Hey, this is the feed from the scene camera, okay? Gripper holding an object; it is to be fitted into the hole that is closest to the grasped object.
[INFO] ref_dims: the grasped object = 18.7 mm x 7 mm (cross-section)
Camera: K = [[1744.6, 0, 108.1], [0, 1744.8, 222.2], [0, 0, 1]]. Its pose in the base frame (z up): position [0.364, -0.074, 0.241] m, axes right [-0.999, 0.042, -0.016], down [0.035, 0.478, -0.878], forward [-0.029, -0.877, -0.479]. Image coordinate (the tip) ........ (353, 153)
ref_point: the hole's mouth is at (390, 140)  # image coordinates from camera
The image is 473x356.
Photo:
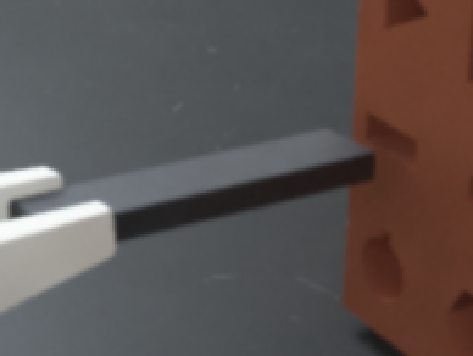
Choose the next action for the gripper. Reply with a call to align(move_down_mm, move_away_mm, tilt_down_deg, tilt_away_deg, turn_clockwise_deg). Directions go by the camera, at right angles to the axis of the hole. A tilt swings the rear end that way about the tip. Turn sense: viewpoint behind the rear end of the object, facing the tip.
align(-0.5, -1.0, 2, 1, 5)
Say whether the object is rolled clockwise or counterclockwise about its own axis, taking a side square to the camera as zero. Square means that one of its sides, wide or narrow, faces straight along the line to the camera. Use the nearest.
Clockwise
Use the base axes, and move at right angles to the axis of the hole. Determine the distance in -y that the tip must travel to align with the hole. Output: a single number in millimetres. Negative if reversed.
-0.5
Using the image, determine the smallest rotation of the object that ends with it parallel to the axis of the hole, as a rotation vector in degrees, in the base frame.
[-1, 2, 0]
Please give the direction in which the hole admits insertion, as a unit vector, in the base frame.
[-0.89, -0.45, 0.00]
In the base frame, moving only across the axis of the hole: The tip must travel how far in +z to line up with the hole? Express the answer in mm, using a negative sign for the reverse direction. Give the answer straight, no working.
0.9
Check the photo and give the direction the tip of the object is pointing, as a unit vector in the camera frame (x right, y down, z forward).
[0.88, -0.21, 0.44]
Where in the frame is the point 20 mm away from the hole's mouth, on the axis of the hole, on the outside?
(321, 160)
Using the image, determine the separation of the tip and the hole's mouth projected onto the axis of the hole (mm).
10.3
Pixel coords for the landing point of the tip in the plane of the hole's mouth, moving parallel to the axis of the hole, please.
(389, 143)
